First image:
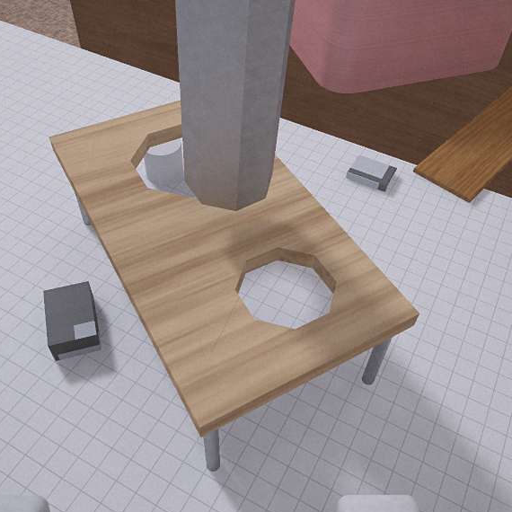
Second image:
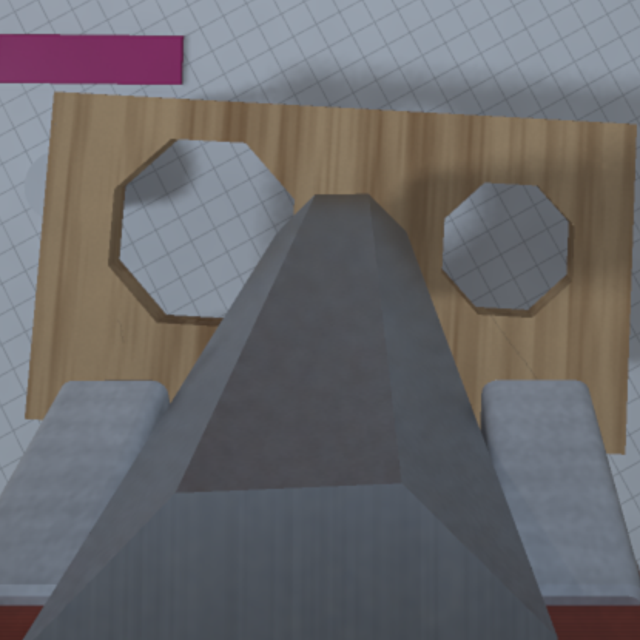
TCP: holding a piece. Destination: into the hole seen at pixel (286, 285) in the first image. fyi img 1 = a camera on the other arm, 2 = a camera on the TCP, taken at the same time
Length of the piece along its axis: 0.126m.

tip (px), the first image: (229, 178)
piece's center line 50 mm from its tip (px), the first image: (234, 52)
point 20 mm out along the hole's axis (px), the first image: (291, 246)
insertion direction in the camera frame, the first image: [-0.04, 0.65, 0.76]
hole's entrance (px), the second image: (508, 249)
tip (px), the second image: (341, 259)
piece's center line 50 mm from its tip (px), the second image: (334, 327)
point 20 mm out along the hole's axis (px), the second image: (519, 267)
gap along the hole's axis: 17.9 mm
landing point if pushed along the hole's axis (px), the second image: (349, 244)
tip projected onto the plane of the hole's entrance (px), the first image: (229, 213)

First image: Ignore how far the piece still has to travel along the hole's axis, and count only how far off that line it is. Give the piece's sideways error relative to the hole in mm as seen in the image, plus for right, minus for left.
-21.9 mm

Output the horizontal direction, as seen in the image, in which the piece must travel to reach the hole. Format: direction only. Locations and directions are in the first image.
right

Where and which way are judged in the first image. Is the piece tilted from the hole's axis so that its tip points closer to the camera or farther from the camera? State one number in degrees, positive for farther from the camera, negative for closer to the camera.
4.1

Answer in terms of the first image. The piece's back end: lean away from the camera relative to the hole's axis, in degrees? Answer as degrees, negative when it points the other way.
-4.1

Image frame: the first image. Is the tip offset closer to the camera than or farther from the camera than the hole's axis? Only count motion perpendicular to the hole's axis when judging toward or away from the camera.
farther

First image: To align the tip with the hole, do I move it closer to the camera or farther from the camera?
closer

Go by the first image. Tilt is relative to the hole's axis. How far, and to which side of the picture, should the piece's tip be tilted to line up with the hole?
2.3° to the right

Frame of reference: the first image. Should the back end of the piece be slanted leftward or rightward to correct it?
It should be slanted leftward.
